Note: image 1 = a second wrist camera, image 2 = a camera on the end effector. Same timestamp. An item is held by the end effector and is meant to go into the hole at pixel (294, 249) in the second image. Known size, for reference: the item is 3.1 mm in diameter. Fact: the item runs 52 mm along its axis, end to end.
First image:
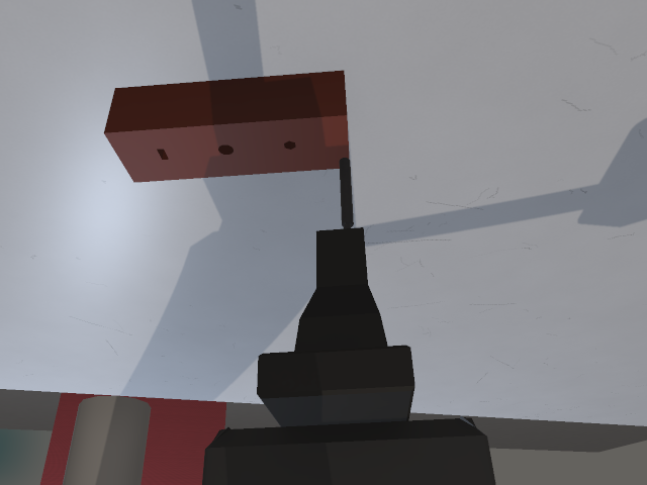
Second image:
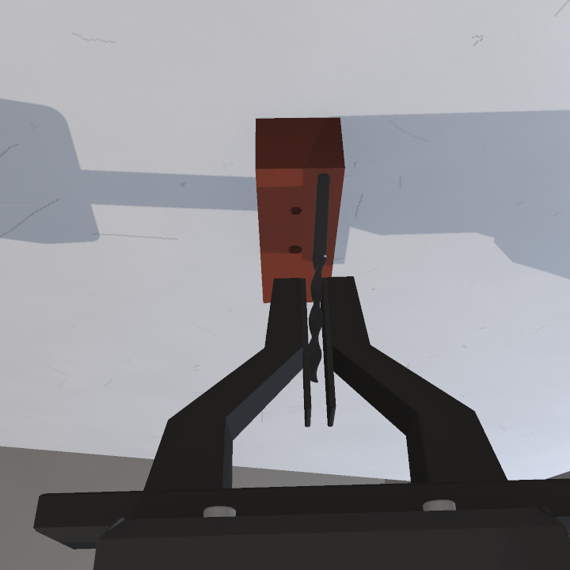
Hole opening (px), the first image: (225, 149)
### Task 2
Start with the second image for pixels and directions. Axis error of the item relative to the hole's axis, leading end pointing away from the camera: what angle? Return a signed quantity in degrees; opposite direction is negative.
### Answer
0
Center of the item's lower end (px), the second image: (323, 176)
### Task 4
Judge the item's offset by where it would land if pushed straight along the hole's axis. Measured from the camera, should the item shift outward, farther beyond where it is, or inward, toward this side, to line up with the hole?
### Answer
Outward
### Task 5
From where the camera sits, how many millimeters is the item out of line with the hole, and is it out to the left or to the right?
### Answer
8.6 mm, to the right
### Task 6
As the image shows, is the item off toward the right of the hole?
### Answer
Yes
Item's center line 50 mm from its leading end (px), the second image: (313, 368)
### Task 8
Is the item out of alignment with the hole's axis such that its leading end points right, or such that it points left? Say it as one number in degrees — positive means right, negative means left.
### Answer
5
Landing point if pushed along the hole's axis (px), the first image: (344, 156)
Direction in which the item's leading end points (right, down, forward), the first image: [-0.01, -0.80, 0.60]
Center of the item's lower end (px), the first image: (344, 160)
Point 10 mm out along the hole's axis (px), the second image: (295, 279)
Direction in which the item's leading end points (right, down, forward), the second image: [0.07, -0.86, 0.51]
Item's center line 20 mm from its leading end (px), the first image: (347, 214)
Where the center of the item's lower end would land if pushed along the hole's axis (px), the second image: (323, 172)
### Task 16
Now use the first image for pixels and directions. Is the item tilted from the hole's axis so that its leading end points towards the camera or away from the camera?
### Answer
Away
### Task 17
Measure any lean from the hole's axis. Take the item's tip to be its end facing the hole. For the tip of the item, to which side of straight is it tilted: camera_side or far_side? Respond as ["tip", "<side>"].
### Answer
["tip", "far_side"]
